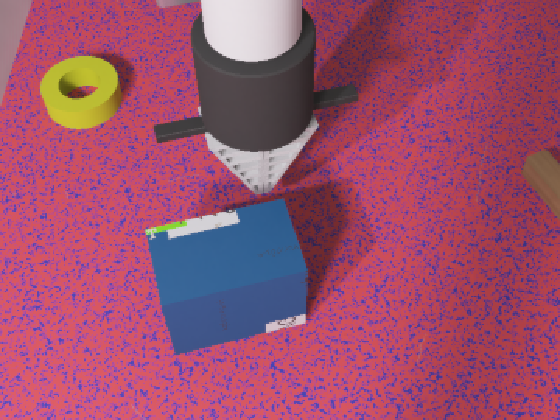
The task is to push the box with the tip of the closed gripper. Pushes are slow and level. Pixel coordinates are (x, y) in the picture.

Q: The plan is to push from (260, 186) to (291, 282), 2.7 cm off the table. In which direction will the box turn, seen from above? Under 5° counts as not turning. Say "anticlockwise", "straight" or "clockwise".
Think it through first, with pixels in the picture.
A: In the picture, it goes mostly down.
The center of mass is at (228, 278). Projected to the push's height, it's at (229, 283).
The push's line passes right of the center of mass.
Pushing down, right of the center of mass, turns it clockwise.
Answer: clockwise
